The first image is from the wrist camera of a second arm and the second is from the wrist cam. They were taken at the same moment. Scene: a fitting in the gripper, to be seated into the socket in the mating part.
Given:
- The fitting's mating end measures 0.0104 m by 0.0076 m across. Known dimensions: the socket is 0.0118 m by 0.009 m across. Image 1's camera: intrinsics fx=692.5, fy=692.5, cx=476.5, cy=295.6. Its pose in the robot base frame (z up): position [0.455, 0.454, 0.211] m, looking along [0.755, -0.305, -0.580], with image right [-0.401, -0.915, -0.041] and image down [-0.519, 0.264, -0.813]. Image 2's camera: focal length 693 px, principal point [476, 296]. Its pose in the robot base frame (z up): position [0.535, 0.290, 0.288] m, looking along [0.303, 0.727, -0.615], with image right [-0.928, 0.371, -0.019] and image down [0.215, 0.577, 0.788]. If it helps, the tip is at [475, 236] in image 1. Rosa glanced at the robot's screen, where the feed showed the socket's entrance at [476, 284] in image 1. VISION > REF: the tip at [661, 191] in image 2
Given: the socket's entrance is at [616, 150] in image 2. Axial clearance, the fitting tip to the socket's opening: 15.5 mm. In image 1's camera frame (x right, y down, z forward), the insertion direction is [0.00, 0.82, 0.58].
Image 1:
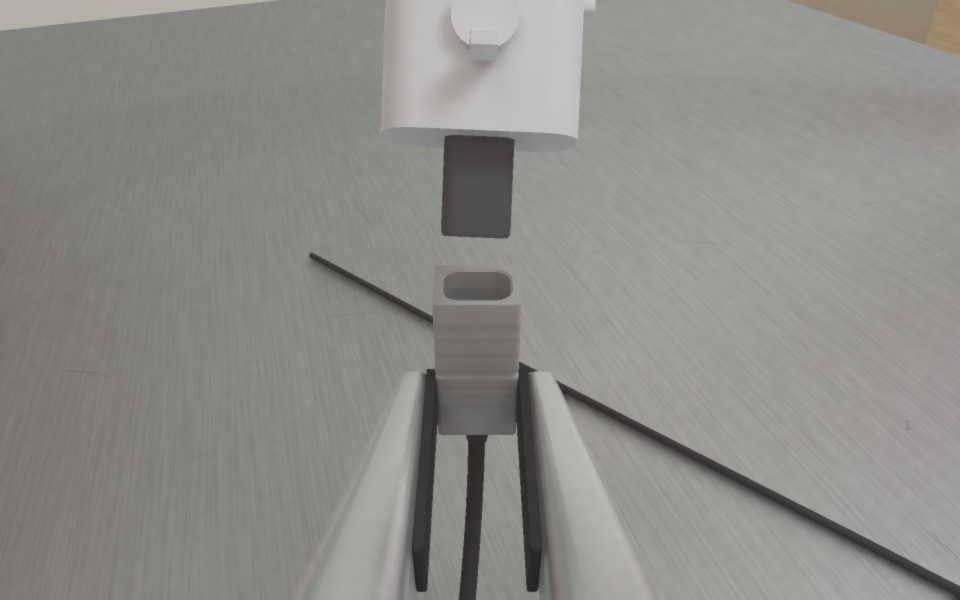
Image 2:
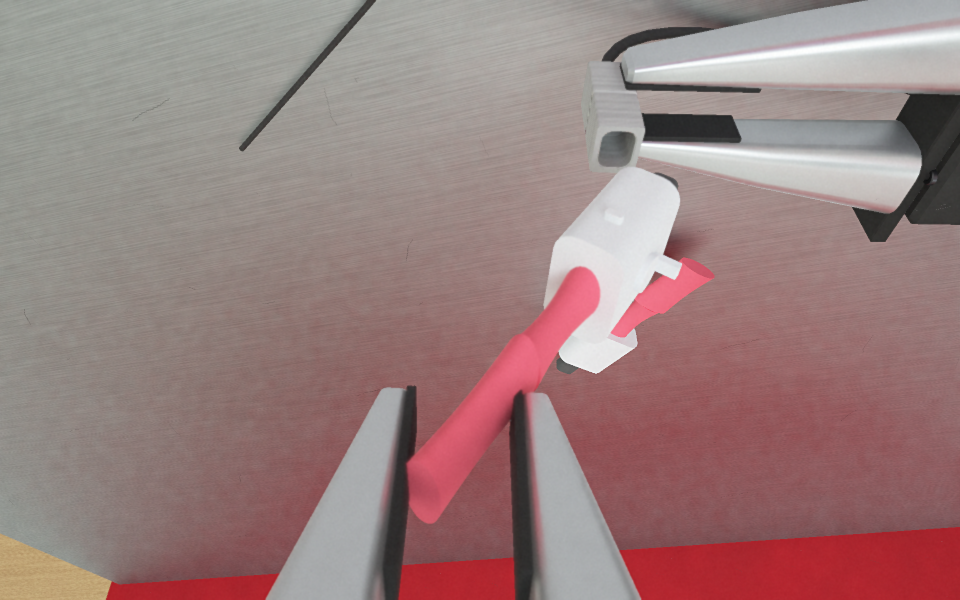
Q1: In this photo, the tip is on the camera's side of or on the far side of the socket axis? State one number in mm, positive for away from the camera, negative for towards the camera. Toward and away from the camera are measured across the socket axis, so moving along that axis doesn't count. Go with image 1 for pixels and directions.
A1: -9.9

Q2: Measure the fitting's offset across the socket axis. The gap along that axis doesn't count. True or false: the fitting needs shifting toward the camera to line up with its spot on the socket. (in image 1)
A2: False

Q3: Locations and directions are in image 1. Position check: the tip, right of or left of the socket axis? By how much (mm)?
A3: left, 0.2 mm

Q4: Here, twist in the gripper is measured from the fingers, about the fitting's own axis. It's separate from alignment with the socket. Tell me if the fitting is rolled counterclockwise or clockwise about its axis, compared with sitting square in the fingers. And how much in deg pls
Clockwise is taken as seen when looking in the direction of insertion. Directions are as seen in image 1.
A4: clockwise, 0.8°

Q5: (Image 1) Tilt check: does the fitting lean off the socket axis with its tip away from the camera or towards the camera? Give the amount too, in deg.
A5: towards, 32.8°

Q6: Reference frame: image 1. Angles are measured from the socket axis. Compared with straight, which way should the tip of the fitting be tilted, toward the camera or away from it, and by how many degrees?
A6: Away from the camera, 32.8°
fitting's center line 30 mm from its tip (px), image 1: [483, 35]
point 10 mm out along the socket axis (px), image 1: [476, 234]
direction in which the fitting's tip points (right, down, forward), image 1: [-0.04, 1.00, 0.04]
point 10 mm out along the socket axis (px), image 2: [620, 174]
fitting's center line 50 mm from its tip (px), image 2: [567, 309]
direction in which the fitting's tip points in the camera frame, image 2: [0.56, -0.59, 0.58]
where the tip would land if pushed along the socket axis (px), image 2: [653, 152]
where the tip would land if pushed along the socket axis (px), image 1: [475, 318]

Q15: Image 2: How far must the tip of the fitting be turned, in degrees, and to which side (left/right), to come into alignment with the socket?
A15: 29.5 degrees, left

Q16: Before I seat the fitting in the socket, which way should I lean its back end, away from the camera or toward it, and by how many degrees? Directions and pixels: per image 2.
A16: Away from the camera, by 15.2 degrees.

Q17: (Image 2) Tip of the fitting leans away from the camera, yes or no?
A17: Yes
